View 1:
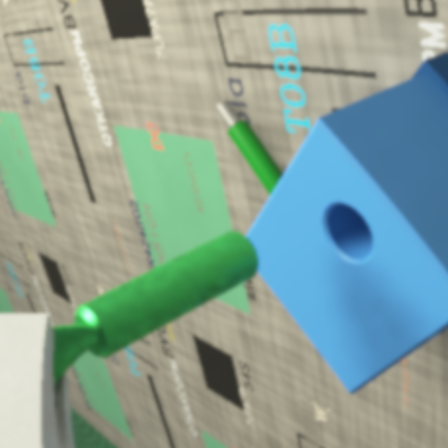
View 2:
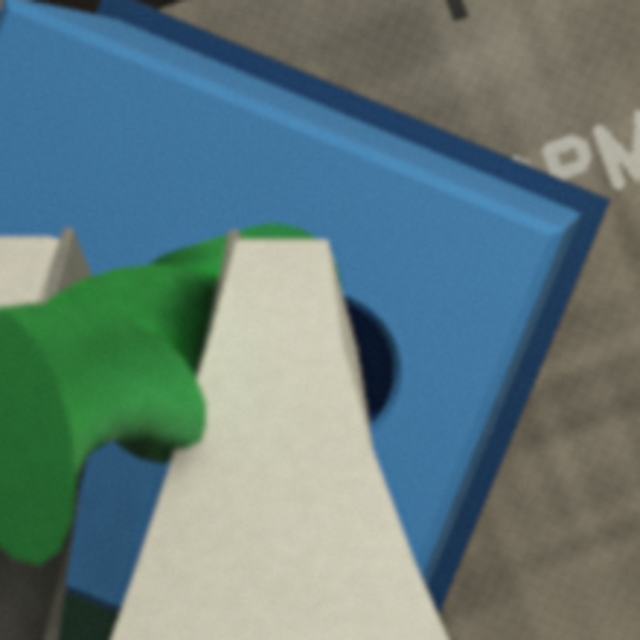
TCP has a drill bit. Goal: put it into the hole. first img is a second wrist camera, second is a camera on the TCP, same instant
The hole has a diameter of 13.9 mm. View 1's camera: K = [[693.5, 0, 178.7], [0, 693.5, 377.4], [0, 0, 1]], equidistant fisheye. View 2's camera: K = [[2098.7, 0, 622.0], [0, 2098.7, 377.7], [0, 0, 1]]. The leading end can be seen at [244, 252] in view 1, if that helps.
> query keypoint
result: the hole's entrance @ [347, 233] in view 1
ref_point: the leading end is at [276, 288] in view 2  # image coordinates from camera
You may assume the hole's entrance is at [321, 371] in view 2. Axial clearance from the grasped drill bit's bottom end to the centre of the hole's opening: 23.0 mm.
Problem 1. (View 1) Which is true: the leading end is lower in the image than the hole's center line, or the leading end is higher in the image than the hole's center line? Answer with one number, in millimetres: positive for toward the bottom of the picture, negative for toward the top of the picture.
-8

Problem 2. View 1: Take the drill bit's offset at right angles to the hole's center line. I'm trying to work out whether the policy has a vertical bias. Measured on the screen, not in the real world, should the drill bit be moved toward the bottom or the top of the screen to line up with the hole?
Bottom

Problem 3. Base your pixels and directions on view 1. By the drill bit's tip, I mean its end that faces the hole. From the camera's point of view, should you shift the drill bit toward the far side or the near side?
The near side

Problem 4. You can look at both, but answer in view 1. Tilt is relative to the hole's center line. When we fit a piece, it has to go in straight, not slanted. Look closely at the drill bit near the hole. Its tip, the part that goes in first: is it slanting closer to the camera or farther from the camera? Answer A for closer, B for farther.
B

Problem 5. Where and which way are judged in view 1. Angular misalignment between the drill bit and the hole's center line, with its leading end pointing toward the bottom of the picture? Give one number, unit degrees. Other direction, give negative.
2
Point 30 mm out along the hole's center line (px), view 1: [250, 292]
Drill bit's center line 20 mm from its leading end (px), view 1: [171, 290]
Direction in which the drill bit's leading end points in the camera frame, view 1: [0.78, -0.47, 0.41]
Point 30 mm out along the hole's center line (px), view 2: [262, 411]
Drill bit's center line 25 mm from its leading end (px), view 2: [233, 312]
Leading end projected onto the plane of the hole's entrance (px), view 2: [320, 271]
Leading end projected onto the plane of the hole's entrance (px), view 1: [316, 211]
